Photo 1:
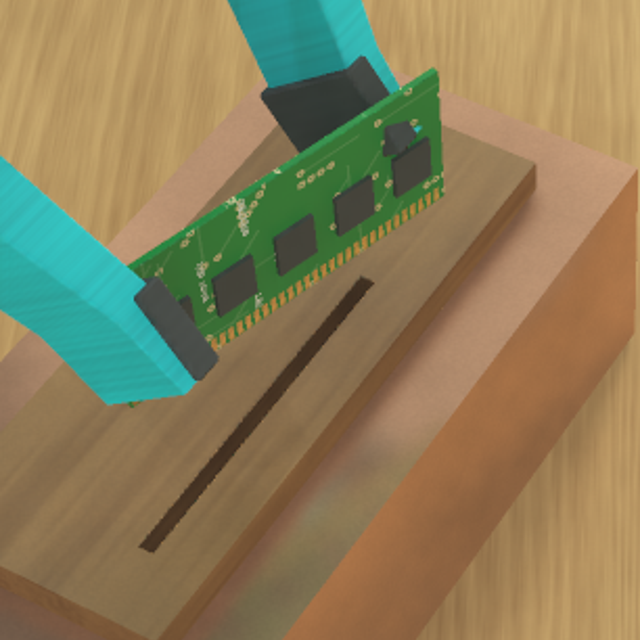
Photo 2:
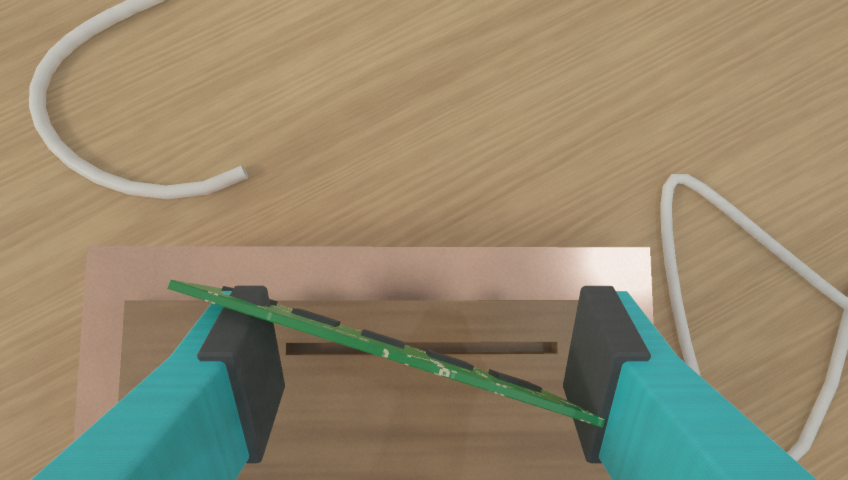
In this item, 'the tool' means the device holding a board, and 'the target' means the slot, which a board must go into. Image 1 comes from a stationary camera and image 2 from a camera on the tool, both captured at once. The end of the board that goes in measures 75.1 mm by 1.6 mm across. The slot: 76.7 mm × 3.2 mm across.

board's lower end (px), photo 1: (290, 296)
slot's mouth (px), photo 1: (261, 408)
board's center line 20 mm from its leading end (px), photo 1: (282, 228)
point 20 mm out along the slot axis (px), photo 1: (251, 342)
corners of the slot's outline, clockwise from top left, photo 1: (360, 276), (374, 282), (153, 552), (138, 545)
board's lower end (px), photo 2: (388, 343)
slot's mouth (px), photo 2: (422, 348)
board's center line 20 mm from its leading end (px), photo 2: (388, 348)
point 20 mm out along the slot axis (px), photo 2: (425, 356)
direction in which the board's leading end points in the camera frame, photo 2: [-0.07, 0.15, 0.99]
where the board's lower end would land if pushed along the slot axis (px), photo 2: (391, 335)
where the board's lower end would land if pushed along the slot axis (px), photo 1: (302, 384)
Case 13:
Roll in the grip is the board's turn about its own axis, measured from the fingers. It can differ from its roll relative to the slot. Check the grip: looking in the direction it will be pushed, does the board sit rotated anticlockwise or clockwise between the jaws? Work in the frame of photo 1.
It sits rotated clockwise between the jaws.
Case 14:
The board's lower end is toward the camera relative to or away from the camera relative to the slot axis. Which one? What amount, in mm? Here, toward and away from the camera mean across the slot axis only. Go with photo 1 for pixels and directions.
4.4 mm away
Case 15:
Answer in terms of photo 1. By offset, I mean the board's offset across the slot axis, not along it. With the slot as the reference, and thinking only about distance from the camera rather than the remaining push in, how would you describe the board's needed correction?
Closer to the camera
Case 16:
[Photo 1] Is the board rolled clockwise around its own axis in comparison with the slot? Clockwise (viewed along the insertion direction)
yes
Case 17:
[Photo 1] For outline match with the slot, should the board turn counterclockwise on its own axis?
yes
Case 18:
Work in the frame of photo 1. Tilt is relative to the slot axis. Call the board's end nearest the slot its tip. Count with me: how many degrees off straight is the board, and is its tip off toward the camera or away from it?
3 degrees, away from the camera.
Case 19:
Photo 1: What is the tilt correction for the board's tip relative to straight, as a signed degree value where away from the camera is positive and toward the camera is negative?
-3°
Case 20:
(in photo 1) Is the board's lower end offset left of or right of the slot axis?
right
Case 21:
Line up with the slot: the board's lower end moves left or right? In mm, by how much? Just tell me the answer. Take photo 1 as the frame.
8.5 mm left
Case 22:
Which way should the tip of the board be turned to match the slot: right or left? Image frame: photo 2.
Right
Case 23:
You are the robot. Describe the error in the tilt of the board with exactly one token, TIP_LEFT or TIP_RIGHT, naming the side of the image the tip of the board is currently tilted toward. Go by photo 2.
TIP_LEFT
